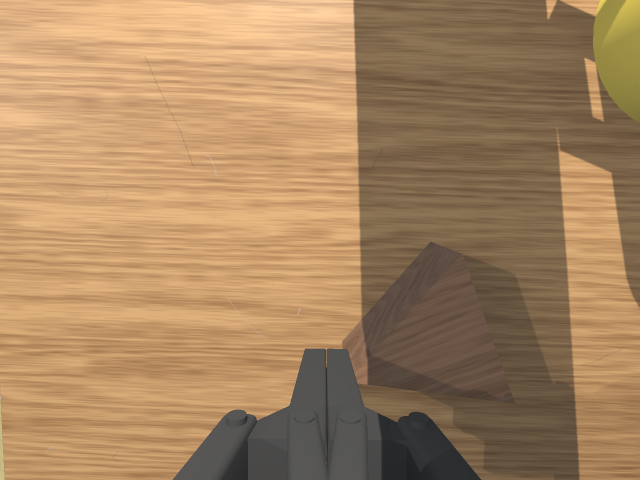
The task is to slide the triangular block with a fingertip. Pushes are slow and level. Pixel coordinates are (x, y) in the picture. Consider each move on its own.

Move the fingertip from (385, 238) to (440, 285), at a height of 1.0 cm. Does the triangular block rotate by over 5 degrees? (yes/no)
yes

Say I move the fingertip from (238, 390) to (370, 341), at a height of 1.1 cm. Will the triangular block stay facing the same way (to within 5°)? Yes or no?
Yes
